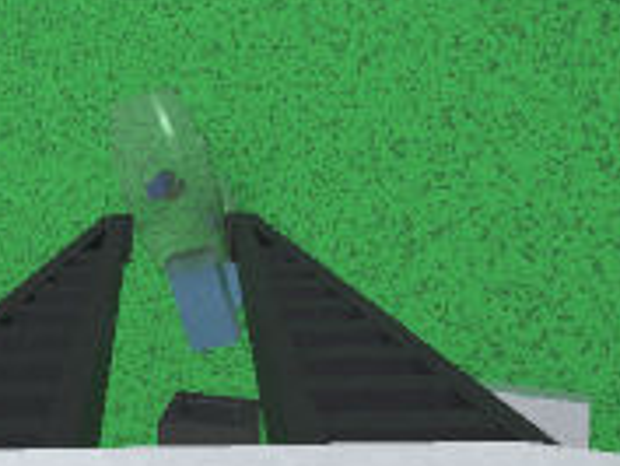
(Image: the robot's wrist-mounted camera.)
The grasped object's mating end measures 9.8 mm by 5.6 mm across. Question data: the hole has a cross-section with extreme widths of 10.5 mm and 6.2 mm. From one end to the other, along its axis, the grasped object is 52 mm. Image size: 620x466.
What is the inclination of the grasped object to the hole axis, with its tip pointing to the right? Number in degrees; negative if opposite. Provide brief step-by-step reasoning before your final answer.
Tip at (217, 341)
50 mm back along its center line: (144, 106)
If it were straight, that would be at (218, 95)
The difference has a component of 73.7 px to the left
At about 5.26 px/mm, that's 73.7 / 5.26 = 14.0 mm
Its back end leans asin(14.0 / 50) = 16° that way, so its tip points to the right
=> 16
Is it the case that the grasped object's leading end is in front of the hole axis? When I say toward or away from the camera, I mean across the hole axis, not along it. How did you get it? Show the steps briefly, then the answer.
Tip at (217, 341), hole at (210, 408)
Gap along the axis ≈ 10.1 mm
Pushed straight in, it lands at (217, 388)
Its miss has a component of 20.8 px away from the viewer
Scale that way ≈ 2.22 px/mm
Offset = 20.8 / 2.22 = 9.4 mm
=> no
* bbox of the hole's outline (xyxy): [180, 398, 240, 419]
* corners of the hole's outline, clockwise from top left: (188, 398), (240, 404), (234, 419), (180, 412)
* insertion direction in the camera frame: [0.01, 0.97, 0.23]
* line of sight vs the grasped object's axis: 67°
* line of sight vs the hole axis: 64°
